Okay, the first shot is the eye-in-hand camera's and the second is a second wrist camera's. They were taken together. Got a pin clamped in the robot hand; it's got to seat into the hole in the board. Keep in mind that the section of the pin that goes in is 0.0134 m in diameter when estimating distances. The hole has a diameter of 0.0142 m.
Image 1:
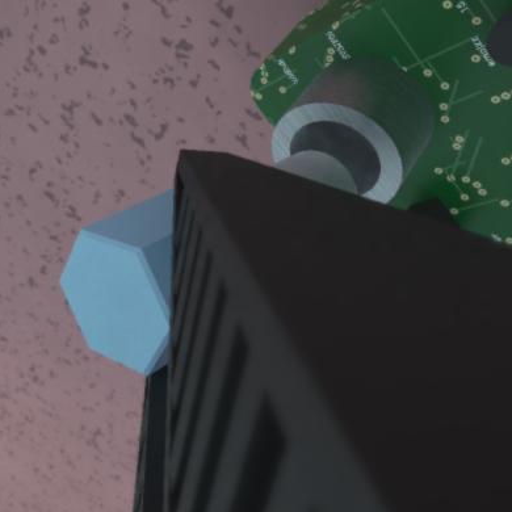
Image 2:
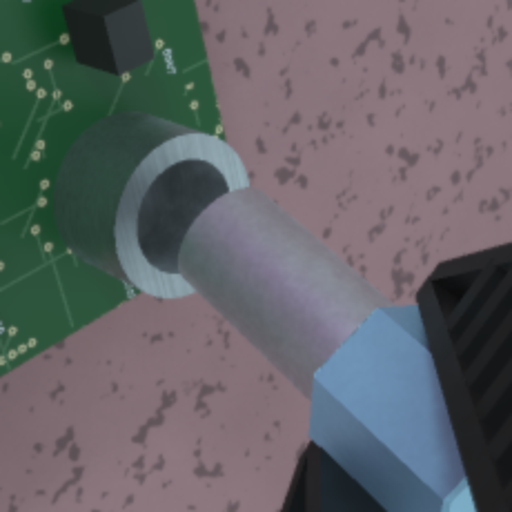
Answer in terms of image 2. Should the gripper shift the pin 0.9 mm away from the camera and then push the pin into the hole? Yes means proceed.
No. Swing the pin's back end 16° up in the image and 11° toward the camera, pivoting on its tip. Then make that move, and push it straight in.
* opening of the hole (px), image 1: (333, 160)
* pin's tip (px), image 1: (315, 194)
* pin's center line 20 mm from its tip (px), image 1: (231, 239)
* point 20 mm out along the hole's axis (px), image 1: (274, 241)
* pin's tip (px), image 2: (225, 236)
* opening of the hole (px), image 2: (185, 216)
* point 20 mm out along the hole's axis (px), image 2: (297, 264)
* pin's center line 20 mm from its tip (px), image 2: (342, 343)
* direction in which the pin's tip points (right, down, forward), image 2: [-0.60, -0.54, 0.58]
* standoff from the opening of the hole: 8.8 mm
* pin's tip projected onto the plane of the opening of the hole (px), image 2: (178, 217)
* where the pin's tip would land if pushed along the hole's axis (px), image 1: (340, 160)
